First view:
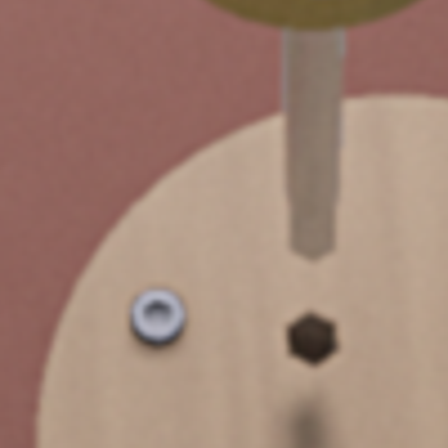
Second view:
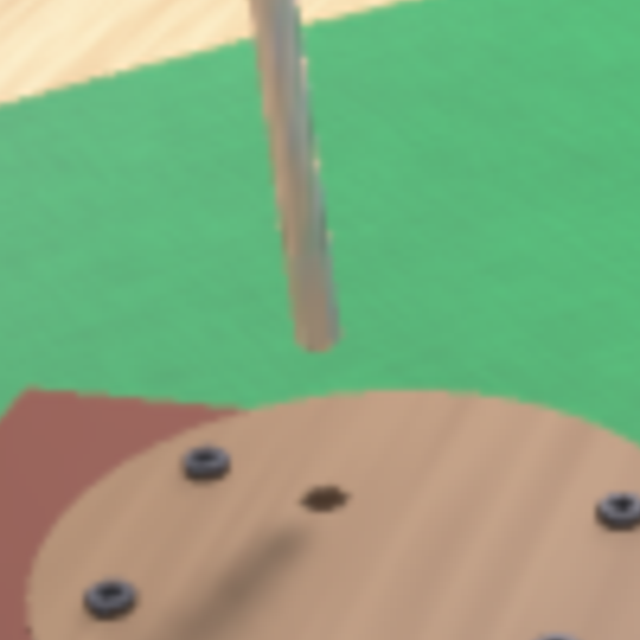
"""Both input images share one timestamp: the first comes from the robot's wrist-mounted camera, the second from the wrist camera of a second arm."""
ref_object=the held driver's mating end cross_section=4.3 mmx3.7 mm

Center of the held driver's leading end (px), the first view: (313, 239)
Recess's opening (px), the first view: (312, 339)
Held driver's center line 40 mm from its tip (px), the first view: (312, 23)
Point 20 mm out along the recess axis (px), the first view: (328, 254)
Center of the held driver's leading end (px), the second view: (319, 343)
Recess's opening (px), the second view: (324, 498)
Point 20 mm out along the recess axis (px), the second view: (309, 309)
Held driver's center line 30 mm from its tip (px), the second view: (278, 39)
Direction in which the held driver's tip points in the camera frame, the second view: [0.05, 0.78, 0.63]
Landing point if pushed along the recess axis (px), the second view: (330, 480)
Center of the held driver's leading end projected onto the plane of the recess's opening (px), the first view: (302, 302)
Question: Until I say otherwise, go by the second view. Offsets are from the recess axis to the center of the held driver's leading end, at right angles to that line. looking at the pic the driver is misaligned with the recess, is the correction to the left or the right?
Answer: to the left
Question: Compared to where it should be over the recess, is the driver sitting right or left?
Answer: right
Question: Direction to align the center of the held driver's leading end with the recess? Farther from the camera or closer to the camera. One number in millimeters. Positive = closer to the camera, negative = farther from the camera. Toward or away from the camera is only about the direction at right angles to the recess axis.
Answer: 3.3
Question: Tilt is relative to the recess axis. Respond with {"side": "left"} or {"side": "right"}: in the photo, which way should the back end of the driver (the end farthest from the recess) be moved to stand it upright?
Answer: {"side": "right"}
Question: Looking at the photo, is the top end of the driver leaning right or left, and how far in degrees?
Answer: Left, 3.3°
